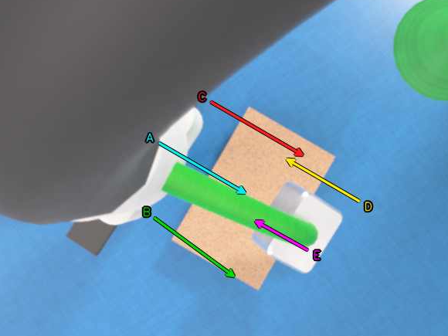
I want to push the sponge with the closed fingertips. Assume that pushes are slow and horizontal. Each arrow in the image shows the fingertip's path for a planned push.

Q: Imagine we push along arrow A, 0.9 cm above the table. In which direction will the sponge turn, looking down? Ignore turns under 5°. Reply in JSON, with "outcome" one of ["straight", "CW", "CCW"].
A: {"outcome": "straight"}
